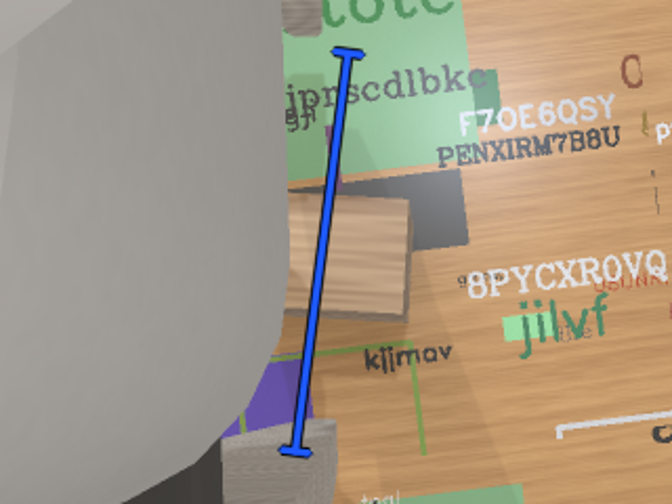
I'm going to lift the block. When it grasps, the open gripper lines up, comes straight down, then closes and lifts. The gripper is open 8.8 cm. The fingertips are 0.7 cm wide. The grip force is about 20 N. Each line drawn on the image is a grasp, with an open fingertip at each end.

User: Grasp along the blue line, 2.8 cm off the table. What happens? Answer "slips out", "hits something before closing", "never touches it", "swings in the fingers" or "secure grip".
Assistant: secure grip
